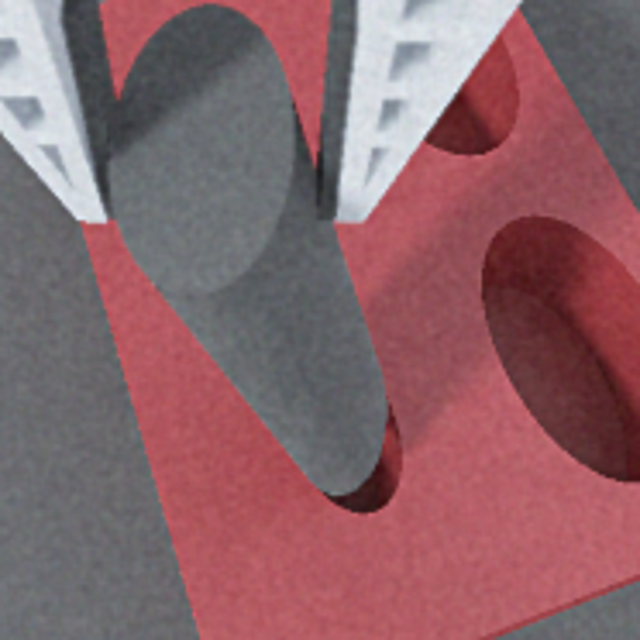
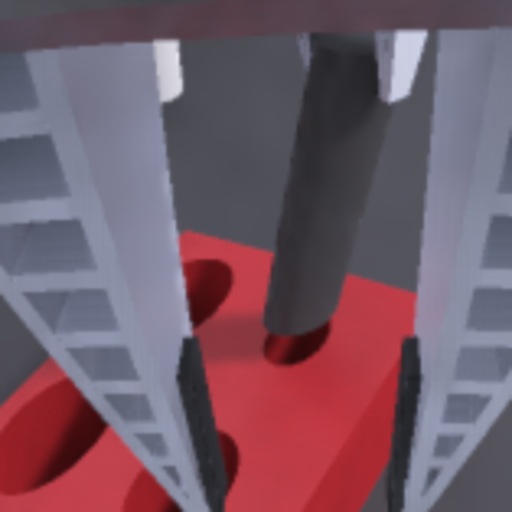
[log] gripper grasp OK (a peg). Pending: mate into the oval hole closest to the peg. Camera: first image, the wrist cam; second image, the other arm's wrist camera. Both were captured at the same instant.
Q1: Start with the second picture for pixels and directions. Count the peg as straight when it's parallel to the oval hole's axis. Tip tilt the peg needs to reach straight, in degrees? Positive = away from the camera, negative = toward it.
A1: -7°
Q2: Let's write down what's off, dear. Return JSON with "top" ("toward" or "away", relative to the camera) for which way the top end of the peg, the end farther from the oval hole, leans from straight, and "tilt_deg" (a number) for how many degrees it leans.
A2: {"top": "toward", "tilt_deg": 7}
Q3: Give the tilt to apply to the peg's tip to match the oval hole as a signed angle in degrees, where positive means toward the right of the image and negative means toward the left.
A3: +10°
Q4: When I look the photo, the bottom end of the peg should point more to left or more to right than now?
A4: right
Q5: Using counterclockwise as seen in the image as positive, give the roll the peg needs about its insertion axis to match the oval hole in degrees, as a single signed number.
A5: 19
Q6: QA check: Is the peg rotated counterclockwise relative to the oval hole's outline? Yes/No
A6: No
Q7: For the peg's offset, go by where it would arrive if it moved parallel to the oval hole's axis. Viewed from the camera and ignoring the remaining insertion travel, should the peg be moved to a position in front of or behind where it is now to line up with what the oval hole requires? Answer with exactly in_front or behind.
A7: behind
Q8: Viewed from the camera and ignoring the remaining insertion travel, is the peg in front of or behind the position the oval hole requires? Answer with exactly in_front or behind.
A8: in_front
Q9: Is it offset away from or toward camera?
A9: Toward
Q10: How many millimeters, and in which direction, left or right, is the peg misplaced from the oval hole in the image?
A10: 2 mm, right
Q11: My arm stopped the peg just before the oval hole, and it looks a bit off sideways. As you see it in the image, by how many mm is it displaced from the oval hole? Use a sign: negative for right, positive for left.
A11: -2 mm
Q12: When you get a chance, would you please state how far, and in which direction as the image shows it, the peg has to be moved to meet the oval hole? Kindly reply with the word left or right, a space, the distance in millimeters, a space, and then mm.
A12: left 2 mm
